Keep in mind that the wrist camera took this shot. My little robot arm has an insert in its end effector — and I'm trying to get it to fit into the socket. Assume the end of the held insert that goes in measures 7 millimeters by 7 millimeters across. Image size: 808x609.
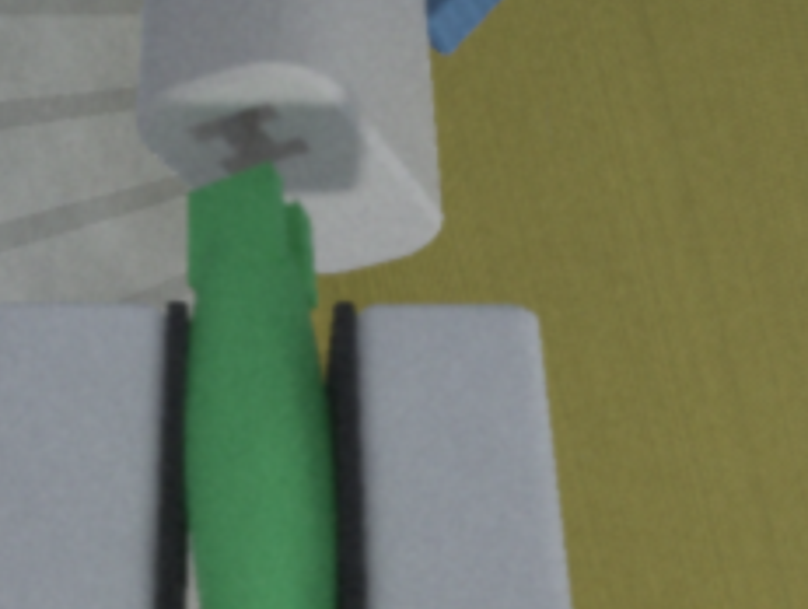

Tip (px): (249, 202)
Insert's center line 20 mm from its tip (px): (259, 425)
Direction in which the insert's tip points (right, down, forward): [-0.03, -0.73, 0.68]
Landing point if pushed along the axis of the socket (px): (250, 164)
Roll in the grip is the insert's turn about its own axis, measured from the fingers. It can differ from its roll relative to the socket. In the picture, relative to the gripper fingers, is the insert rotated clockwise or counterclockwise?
It's rotated counterclockwise.
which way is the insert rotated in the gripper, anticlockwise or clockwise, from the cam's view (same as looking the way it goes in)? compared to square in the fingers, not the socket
anticlockwise
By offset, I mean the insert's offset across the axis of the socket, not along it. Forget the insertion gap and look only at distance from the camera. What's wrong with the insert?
Too far from the camera.
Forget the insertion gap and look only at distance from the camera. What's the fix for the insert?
Move it toward the camera.
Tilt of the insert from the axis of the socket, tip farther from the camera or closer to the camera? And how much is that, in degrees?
11.3° farther
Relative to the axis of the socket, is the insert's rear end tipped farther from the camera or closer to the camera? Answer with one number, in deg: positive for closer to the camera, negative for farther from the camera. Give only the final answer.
11.3
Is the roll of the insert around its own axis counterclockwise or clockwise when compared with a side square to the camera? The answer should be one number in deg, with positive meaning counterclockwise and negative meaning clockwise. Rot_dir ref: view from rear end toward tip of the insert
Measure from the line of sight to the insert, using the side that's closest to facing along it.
25.3
